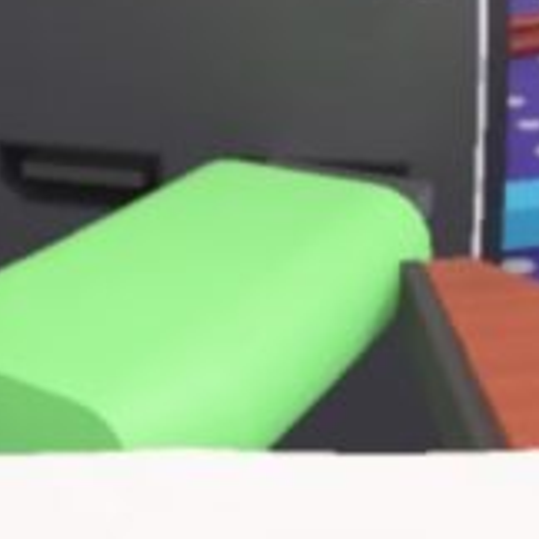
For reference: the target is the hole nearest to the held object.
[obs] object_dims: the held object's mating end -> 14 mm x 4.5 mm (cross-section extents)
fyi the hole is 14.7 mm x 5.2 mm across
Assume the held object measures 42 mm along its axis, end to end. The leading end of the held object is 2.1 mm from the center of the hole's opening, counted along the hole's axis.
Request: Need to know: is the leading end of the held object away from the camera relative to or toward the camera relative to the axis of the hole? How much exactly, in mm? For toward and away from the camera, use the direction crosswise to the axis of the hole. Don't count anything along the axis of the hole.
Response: toward, 2 mm

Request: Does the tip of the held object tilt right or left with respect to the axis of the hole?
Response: right

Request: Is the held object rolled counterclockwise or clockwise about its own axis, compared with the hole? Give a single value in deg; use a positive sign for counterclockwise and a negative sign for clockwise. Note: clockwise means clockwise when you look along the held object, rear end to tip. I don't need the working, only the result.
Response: -2

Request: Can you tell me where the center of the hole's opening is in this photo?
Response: (317, 192)

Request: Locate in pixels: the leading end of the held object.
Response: (350, 195)

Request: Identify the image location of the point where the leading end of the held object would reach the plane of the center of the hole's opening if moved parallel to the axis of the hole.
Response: (353, 186)
